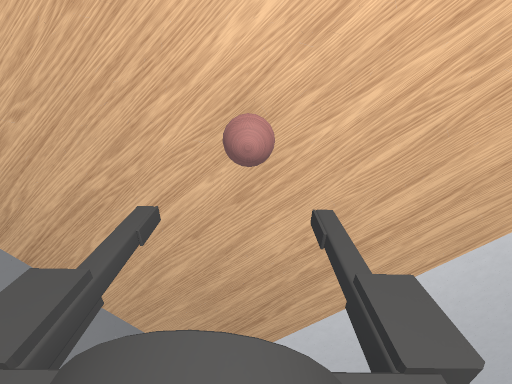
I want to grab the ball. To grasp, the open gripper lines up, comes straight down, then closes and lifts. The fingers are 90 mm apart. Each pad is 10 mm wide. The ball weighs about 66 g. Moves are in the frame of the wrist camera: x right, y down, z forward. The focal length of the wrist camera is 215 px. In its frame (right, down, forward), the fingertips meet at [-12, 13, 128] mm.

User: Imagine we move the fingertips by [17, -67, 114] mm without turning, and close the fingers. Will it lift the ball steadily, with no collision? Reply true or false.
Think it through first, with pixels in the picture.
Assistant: Open fingertips: [220, 143] and [299, 145]
Their height above the table: 36 mm
Way in: clear.
The fingers overlap it by 23 mm from their tips.
Width at the pads: 57 mm
Once gripped, the pads press on it about 10° from head-on.
Weight: about 66 g
Center of mass: [248, 140], 3 mm horizontally from the middle of where it's gripped
The pads can hold that.
Answer: true

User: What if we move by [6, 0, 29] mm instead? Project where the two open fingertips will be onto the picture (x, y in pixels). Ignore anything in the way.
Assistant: [186, 209] and [309, 211]

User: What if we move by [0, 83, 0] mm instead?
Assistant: [159, 353] and [311, 355]

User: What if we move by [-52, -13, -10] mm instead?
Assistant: [56, 191] and [221, 195]

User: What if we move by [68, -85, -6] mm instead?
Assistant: [275, 63] and [432, 67]
